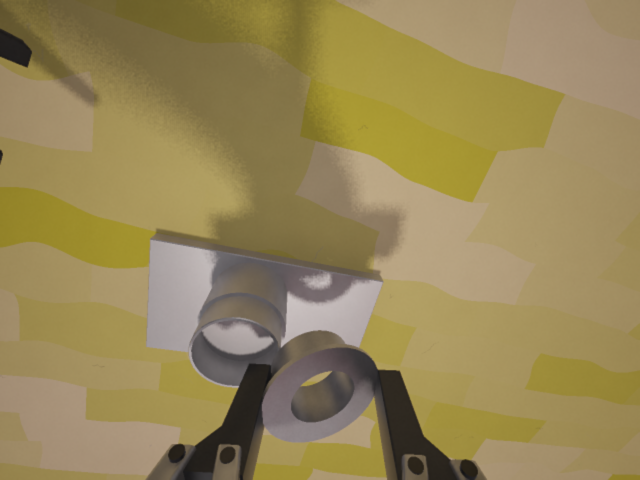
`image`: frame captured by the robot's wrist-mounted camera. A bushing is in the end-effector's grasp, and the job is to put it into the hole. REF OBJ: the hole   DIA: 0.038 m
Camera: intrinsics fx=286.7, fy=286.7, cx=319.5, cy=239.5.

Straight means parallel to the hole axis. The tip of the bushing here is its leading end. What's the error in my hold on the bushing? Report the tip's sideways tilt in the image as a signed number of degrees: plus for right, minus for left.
-14°

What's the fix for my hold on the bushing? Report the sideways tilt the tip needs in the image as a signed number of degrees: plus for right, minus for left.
14°

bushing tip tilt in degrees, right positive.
-14

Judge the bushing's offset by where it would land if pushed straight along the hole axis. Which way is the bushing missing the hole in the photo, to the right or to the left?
It's missing it to the right.
